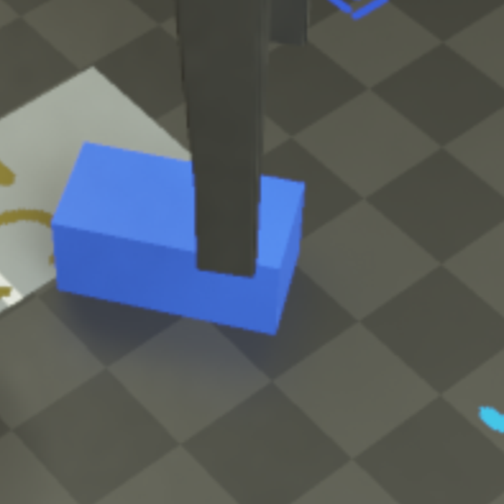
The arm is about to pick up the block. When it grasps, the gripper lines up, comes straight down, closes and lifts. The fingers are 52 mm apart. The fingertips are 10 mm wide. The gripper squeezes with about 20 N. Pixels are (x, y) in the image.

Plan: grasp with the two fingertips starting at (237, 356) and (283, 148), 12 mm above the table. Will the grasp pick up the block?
Yes
